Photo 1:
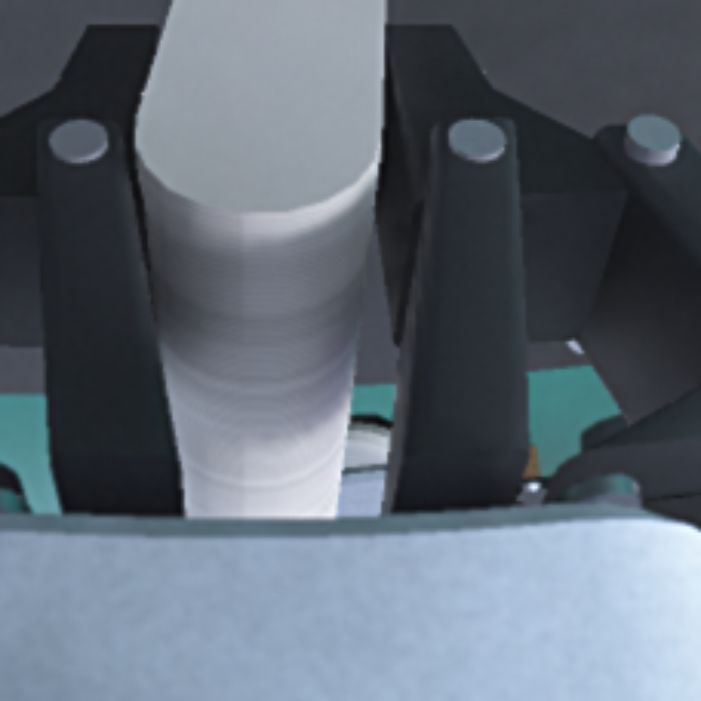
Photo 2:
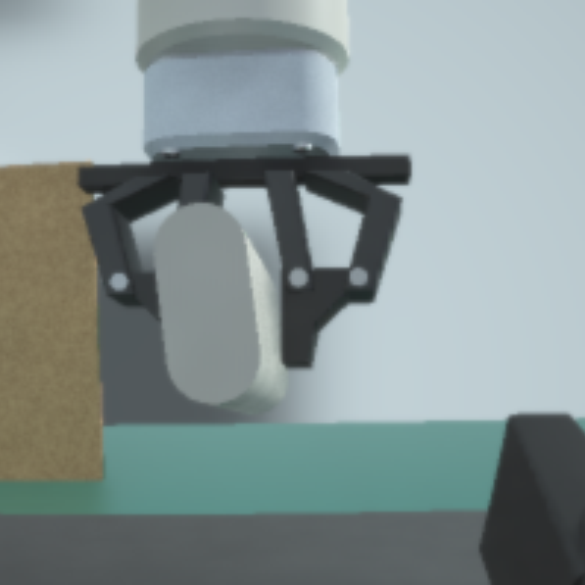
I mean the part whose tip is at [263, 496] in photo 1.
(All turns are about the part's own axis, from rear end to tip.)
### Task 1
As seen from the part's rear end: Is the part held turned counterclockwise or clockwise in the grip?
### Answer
clockwise

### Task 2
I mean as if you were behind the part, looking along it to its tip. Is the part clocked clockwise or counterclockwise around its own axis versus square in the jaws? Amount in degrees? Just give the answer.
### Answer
clockwise, 7°

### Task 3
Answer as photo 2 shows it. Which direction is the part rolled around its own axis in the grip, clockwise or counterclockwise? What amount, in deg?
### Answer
counterclockwise, 7°
